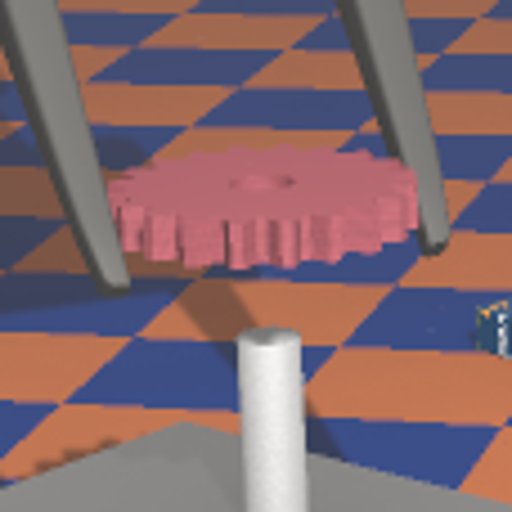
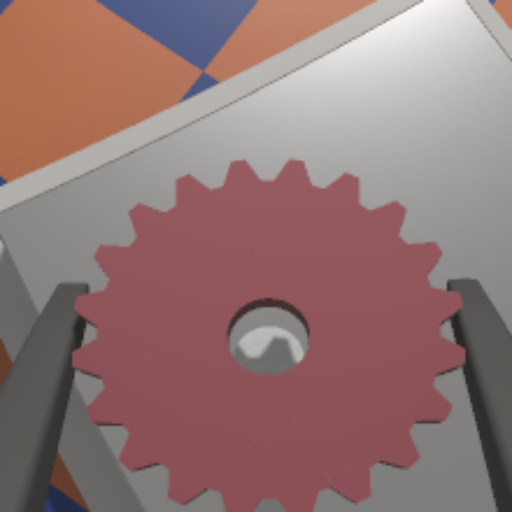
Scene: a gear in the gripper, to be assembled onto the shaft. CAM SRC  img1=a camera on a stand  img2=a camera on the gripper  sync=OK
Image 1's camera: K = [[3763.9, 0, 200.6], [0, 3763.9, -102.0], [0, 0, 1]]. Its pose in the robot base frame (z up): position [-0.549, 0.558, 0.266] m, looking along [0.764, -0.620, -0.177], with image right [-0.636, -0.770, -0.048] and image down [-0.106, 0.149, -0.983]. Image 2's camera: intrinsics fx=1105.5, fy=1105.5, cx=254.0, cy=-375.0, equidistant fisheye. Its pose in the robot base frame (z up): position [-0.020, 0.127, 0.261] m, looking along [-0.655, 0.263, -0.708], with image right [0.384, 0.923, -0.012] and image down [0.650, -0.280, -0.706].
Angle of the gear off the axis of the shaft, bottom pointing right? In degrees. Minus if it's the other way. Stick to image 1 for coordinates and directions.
0

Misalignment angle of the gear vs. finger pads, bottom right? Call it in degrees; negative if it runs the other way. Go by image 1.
0

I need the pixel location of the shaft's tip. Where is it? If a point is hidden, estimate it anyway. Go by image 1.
(268, 335)

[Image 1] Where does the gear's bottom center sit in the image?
(263, 226)

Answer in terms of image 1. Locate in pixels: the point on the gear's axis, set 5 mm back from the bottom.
(262, 199)

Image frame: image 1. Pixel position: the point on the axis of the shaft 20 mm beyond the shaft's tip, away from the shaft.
(263, 229)

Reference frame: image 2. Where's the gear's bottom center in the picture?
(268, 343)

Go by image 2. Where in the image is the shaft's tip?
(268, 358)

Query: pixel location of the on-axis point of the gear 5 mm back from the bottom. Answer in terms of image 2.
(268, 339)

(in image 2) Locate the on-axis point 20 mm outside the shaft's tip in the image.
(268, 343)

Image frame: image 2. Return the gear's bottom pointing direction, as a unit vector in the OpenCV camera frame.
[0.02, 0.71, 0.71]

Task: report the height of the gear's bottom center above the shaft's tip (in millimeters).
20.5 mm

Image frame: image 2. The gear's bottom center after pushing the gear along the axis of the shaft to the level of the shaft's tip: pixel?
(268, 359)

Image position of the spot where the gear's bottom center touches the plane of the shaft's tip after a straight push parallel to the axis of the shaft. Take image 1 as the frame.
(268, 335)
